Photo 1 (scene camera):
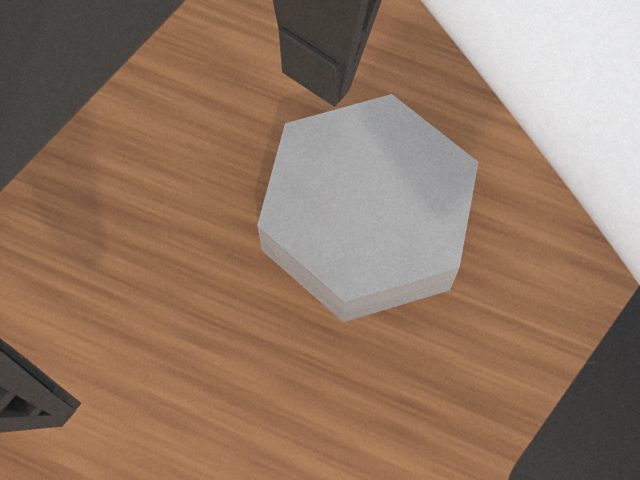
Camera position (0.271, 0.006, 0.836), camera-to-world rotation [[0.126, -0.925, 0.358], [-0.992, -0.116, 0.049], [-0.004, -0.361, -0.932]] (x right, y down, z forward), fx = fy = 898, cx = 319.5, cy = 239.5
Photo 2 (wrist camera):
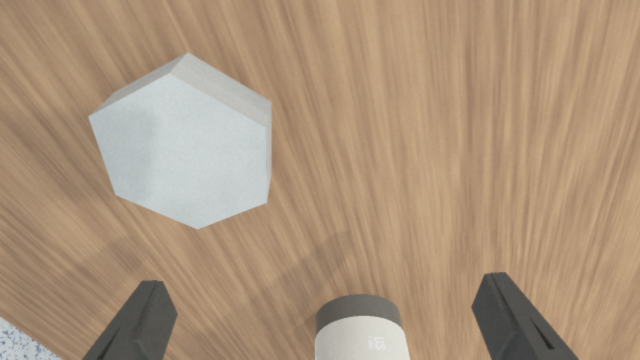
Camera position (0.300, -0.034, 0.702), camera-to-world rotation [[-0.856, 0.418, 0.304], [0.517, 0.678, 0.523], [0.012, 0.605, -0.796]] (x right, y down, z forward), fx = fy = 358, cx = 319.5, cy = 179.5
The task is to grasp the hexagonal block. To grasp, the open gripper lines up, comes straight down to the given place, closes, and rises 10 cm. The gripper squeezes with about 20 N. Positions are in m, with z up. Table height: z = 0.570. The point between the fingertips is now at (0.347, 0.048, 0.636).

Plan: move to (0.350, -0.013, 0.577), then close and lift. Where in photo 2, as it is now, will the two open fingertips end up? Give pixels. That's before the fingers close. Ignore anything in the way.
(89, 66) and (357, 60)

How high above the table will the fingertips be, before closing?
0.007 m

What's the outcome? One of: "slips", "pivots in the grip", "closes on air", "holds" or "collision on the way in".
slips

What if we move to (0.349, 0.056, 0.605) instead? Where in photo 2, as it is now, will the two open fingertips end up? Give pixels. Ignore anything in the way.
(206, 241) and (449, 235)

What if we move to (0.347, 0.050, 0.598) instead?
(204, 216) and (443, 210)

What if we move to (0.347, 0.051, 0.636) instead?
(179, 301) and (481, 294)

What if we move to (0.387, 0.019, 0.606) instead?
(59, 220) and (316, 214)

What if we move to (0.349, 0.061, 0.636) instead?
(196, 317) and (483, 311)

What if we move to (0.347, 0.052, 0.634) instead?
(180, 297) and (477, 290)
